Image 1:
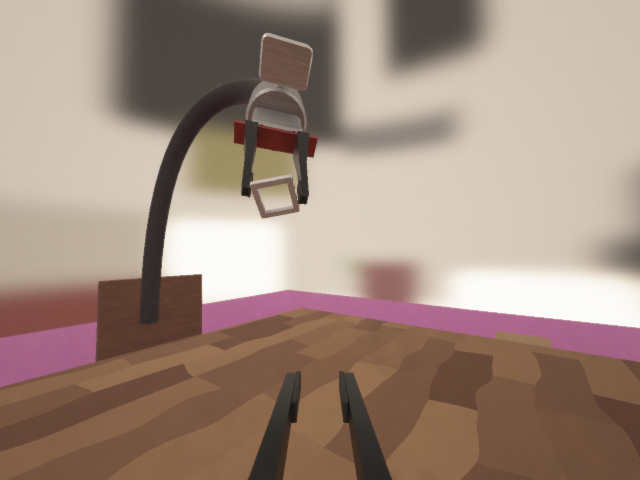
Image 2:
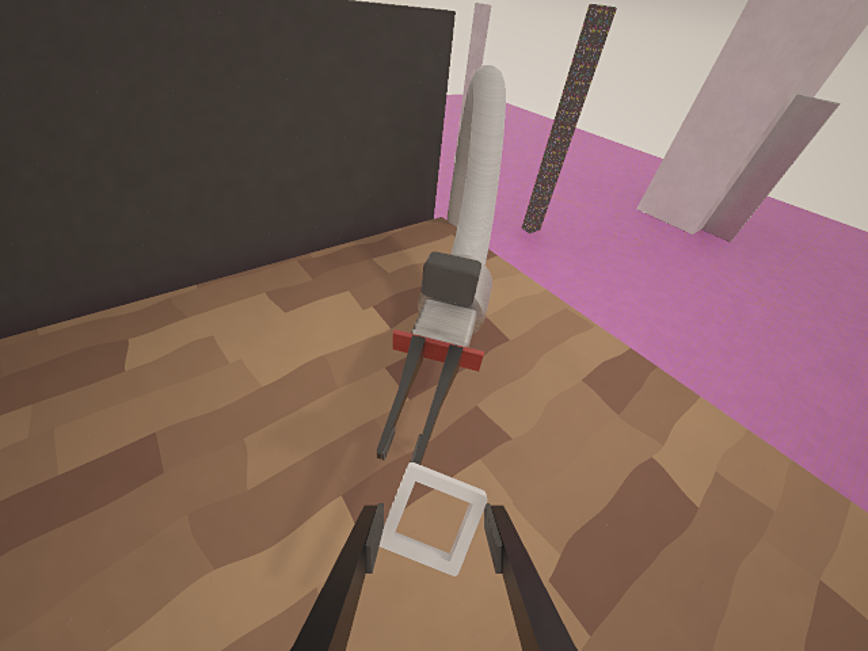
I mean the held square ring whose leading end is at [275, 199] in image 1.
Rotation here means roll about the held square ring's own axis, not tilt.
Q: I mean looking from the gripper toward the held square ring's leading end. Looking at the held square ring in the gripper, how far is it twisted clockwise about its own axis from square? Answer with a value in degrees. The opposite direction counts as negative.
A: 22
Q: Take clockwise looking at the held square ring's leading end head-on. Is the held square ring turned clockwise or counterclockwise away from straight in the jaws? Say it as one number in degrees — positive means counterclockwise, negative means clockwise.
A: 22
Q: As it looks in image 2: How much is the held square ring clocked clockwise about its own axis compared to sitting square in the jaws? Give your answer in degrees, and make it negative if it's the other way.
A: 22
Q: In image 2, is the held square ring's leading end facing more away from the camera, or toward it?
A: away
